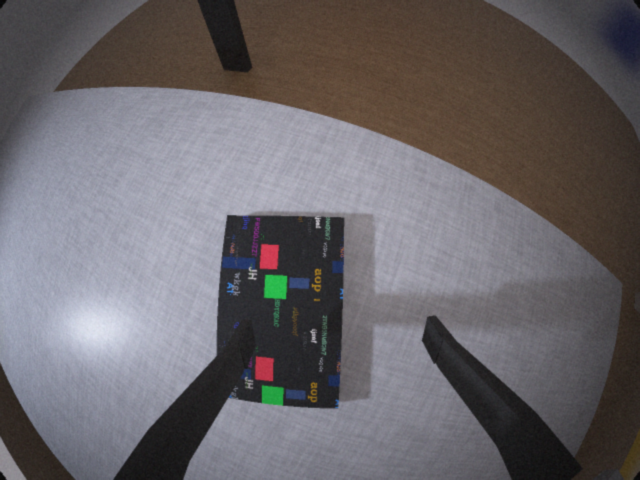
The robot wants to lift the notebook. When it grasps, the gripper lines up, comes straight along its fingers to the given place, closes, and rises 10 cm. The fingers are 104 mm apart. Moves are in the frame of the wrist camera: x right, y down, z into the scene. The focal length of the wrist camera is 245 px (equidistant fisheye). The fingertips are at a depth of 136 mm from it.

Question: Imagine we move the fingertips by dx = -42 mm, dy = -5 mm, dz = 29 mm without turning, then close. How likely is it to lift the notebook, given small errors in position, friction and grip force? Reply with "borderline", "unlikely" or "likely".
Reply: likely

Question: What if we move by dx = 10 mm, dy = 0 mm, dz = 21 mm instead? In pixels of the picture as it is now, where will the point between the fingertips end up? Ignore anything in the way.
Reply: (353, 322)

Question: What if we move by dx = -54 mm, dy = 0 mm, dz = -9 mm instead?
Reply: (246, 337)
